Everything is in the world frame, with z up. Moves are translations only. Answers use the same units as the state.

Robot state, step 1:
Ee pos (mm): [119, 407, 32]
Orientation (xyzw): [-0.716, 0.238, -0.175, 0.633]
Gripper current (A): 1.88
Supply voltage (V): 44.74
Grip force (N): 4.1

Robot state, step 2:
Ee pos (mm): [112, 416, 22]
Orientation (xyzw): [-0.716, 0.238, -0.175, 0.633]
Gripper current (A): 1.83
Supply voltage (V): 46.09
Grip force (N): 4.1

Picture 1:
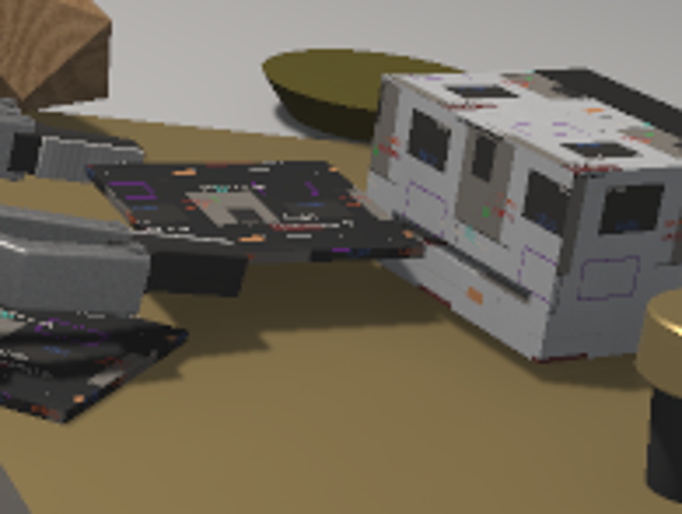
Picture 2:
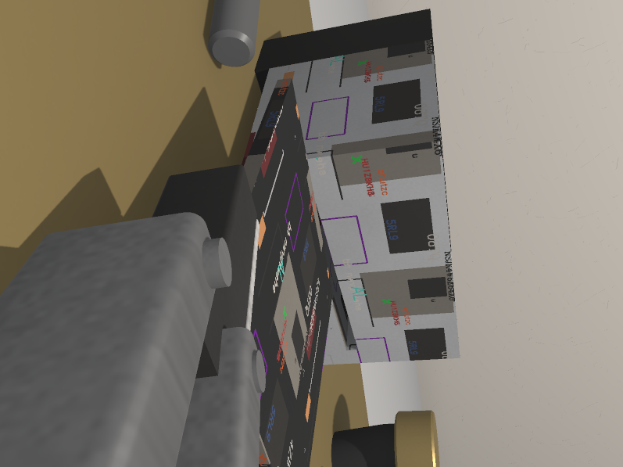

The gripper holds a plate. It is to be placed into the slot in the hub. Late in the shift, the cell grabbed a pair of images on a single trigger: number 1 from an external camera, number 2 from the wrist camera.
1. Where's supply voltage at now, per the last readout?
46.09 V
